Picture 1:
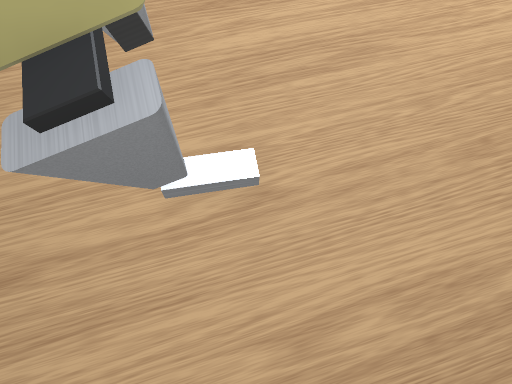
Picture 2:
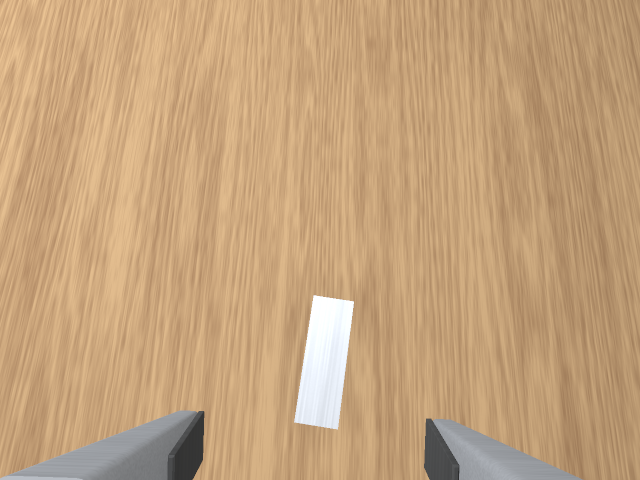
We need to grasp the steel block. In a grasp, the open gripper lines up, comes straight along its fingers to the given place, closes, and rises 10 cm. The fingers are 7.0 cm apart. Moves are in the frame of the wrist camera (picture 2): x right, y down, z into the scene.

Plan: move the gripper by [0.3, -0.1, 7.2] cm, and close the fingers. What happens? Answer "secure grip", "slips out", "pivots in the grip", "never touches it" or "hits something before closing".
secure grip

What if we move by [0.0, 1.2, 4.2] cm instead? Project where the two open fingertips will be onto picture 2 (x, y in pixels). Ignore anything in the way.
[234, 412] and [396, 417]

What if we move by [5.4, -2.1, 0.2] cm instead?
[372, 368] and [590, 375]

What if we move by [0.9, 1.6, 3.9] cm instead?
[255, 425] and [420, 430]

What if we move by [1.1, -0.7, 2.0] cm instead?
[250, 388] and [438, 395]
